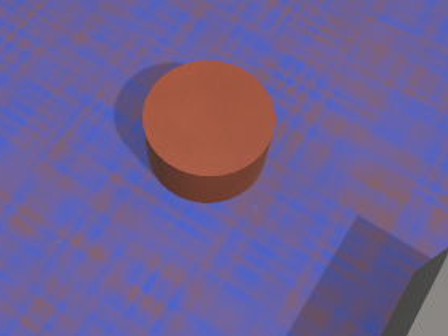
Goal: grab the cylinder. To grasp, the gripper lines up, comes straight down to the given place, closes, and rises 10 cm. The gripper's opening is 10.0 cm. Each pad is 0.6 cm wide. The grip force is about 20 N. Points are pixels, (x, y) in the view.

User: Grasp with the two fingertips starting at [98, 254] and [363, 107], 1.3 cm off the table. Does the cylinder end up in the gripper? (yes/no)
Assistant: no
